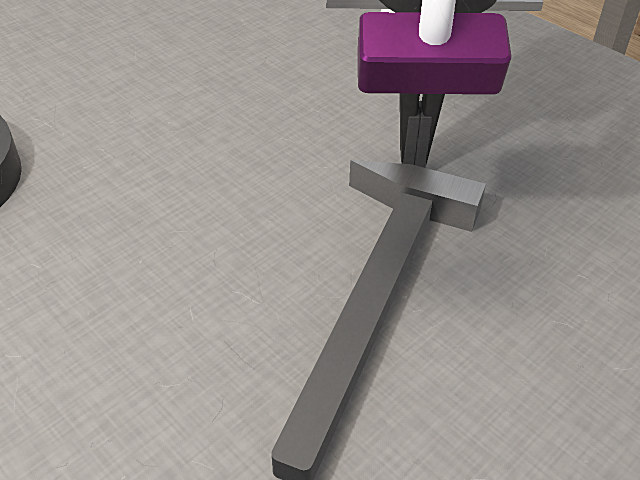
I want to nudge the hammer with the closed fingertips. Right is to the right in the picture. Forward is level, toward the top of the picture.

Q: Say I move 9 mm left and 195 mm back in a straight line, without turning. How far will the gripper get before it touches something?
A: About 12 mm
